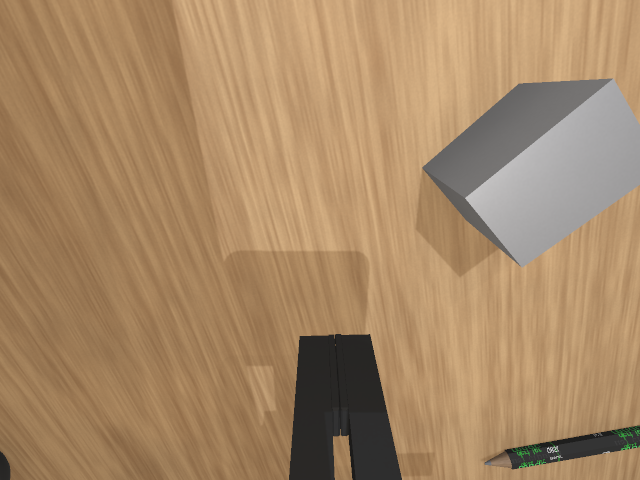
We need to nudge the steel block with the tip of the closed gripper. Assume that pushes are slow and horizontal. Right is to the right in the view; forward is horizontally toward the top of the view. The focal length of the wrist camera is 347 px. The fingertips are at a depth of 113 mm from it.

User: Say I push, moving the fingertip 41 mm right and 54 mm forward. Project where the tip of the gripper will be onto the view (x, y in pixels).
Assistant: [490, 183]

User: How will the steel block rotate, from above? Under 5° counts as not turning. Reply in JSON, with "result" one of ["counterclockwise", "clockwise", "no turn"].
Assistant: {"result": "clockwise"}

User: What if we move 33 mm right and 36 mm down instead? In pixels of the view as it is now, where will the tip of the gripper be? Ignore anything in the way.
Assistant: [409, 288]
